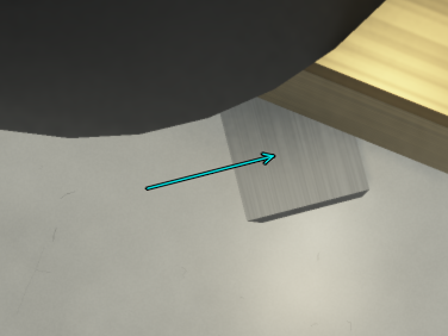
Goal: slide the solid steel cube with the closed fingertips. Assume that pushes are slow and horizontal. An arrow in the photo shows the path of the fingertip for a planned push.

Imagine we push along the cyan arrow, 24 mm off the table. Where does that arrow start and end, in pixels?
From (147, 188) to (273, 156)

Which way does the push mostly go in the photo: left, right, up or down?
right

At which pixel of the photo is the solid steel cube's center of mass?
(296, 153)

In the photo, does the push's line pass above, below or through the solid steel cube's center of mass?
Through it

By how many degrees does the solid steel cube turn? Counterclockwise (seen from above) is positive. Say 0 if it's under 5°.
0
